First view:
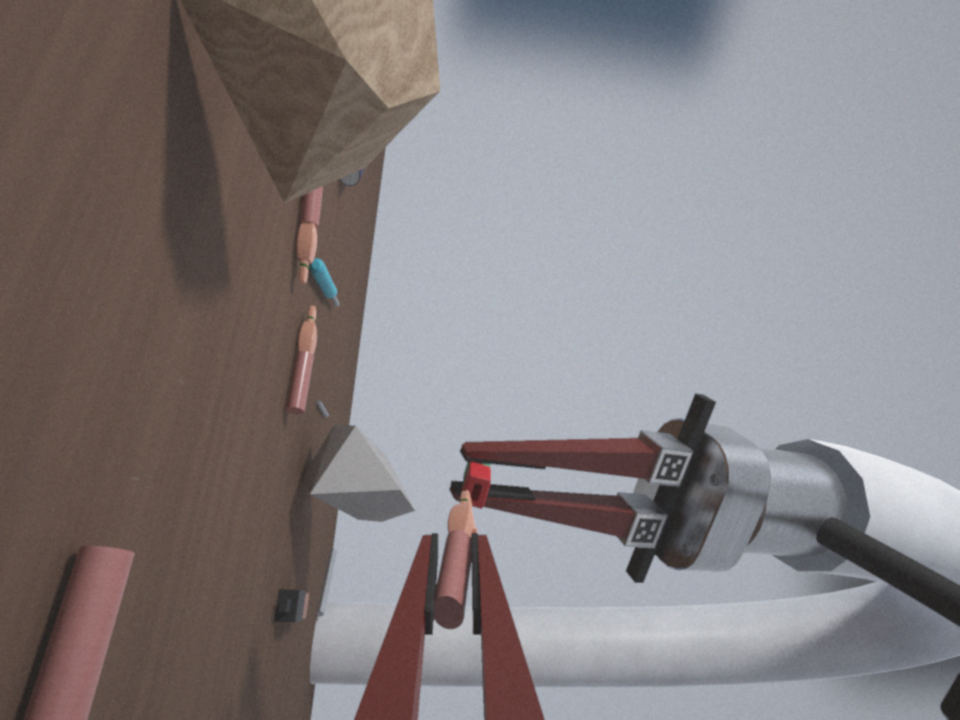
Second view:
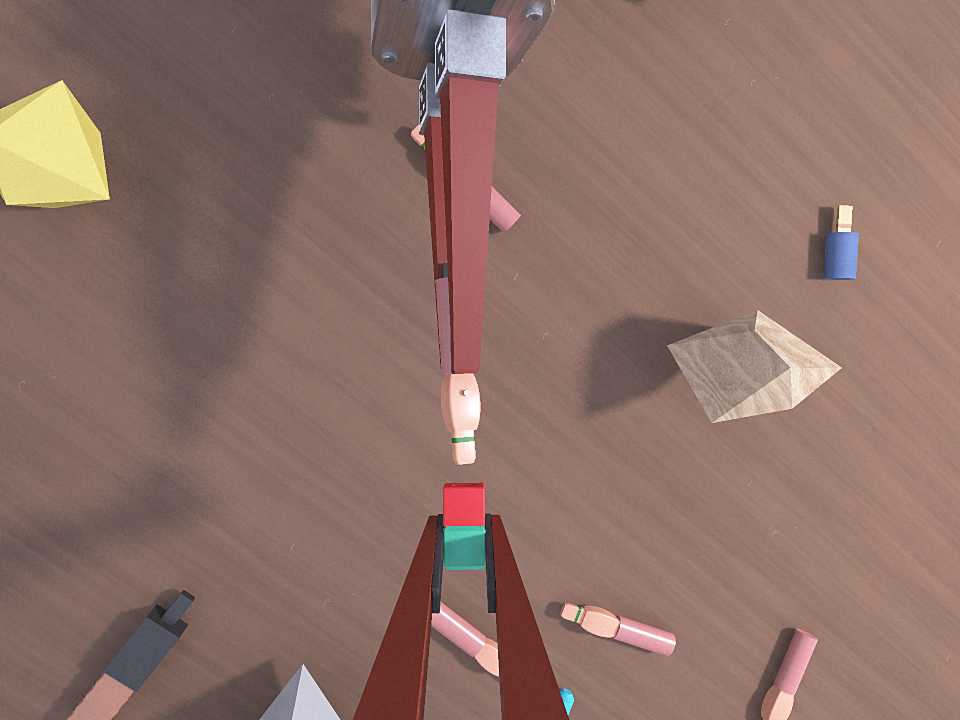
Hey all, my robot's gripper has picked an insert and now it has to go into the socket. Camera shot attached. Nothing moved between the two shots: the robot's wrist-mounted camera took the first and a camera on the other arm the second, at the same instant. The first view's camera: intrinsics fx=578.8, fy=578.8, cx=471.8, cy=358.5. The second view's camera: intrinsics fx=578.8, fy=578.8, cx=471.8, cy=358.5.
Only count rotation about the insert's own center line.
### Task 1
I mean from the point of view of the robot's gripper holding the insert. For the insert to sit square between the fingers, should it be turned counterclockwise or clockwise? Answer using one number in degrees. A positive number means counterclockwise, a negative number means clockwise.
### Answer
-11

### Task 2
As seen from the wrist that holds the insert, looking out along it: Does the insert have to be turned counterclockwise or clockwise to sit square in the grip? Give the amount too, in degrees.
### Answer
11° clockwise
